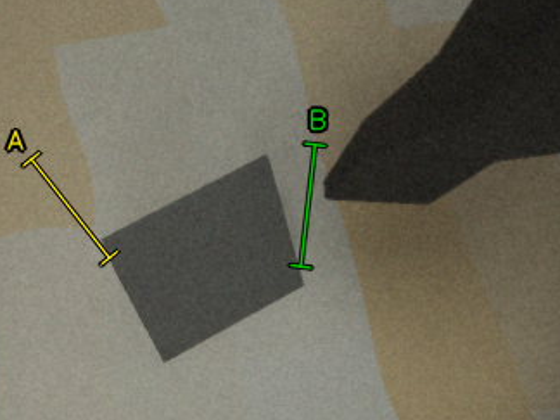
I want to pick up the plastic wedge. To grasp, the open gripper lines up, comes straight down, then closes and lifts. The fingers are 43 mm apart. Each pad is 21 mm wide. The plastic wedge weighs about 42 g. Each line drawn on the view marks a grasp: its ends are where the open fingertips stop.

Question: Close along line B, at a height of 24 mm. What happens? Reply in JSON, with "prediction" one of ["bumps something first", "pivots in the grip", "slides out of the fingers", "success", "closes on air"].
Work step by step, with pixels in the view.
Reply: Open fingertips: [300, 266] and [315, 144]
Way in: clear.
The fingers overlap it by 5 mm from their tips.
They meet a corner or a slope.
That's too steep for friction to hold.
Answer: {"prediction": "slides out of the fingers"}
